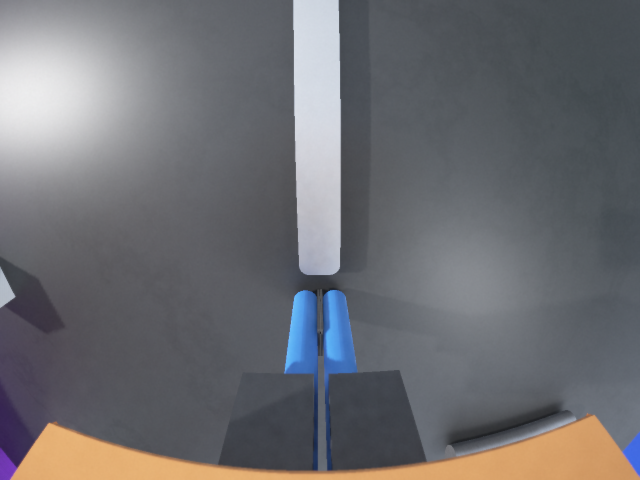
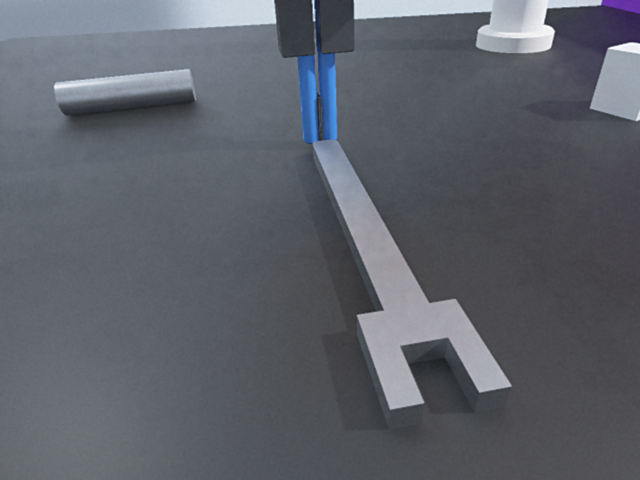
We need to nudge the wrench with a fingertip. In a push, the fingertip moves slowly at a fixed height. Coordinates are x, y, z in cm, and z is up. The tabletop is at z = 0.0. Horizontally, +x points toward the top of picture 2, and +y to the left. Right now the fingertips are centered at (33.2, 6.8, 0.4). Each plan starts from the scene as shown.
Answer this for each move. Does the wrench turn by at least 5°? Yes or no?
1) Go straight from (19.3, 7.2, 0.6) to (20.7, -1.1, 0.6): Yes
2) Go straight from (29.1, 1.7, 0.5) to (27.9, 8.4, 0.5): Yes
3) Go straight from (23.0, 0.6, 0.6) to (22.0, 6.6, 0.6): Yes
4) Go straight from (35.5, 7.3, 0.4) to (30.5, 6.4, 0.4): No
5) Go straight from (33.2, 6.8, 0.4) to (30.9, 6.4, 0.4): No
